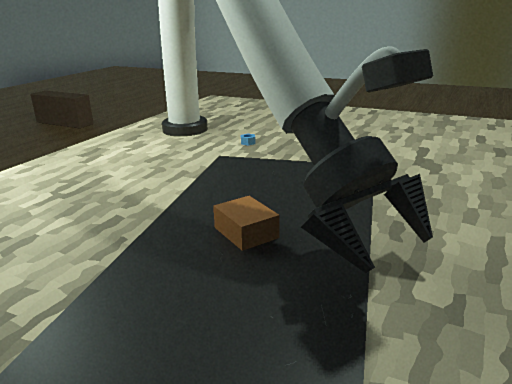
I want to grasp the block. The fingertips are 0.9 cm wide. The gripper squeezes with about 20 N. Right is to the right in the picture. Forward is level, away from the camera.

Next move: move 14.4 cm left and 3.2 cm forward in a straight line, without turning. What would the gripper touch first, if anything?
Nothing
